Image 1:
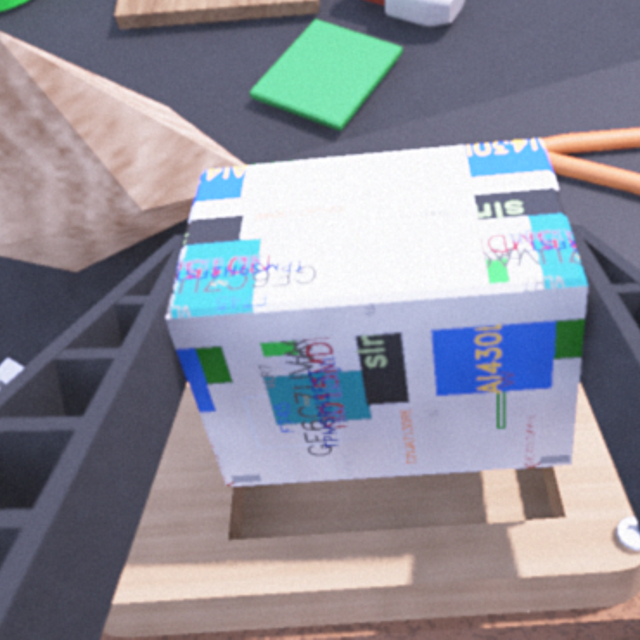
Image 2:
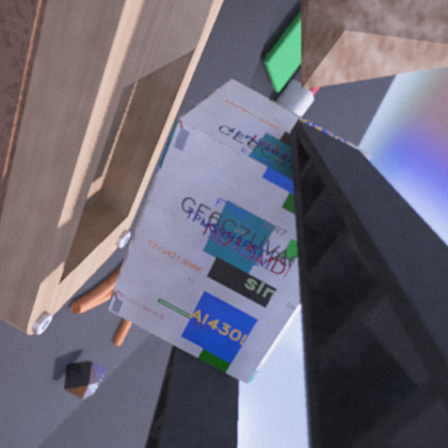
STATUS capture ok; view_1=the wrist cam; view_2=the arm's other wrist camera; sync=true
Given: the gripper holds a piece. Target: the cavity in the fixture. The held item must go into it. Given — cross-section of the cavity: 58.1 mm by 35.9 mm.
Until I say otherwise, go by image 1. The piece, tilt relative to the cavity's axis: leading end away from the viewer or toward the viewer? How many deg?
0°

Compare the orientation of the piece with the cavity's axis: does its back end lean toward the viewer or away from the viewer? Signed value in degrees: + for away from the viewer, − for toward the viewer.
0

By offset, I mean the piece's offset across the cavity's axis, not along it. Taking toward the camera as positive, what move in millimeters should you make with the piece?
1.5 mm

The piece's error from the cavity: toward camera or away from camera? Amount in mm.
Away from camera, 1.5 mm.

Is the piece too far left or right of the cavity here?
right

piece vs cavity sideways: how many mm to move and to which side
1.3 mm, left

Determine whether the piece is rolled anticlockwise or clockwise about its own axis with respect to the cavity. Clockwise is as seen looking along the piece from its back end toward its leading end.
clockwise

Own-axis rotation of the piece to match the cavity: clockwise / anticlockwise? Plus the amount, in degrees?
anticlockwise, 2°
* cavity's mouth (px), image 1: (389, 441)
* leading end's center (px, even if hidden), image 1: (393, 395)
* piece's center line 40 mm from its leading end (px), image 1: (371, 224)
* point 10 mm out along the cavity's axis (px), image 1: (387, 408)
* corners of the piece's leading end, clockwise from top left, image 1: (252, 340), (533, 318), (565, 464), (232, 484)
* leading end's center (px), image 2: (167, 192)
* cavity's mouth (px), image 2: (126, 167)
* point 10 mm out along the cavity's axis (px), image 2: (161, 188)
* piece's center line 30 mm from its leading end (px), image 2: (271, 249)
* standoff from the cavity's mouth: 11.5 mm
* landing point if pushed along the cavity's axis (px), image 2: (127, 169)
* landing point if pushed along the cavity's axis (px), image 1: (396, 434)
